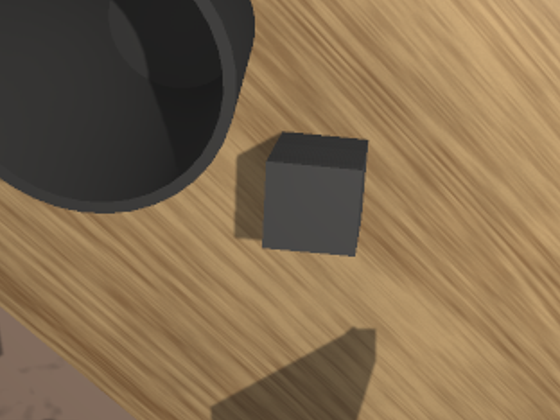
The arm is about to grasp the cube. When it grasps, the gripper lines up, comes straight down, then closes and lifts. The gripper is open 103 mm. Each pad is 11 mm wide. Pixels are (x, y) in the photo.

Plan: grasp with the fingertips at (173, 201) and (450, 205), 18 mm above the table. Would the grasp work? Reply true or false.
true
